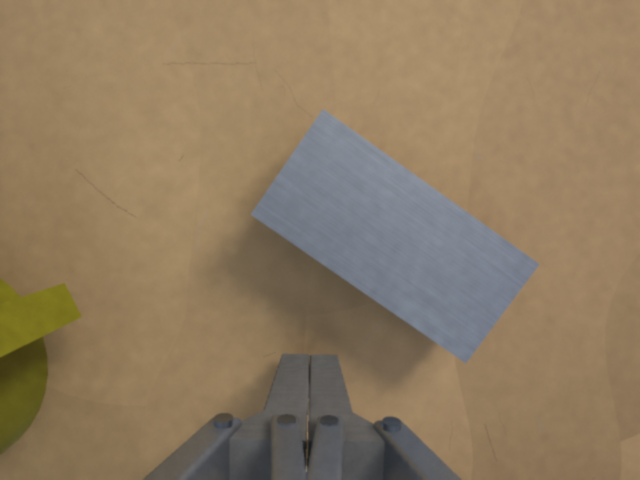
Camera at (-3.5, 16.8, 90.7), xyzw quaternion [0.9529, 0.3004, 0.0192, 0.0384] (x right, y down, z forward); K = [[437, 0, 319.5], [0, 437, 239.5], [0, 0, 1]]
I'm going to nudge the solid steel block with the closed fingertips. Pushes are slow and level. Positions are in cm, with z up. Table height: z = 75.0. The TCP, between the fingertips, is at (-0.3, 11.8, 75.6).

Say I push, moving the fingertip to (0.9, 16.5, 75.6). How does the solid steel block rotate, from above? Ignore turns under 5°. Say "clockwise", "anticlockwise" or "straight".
anticlockwise

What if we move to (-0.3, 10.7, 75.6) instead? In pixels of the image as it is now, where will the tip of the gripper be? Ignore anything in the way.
(291, 394)
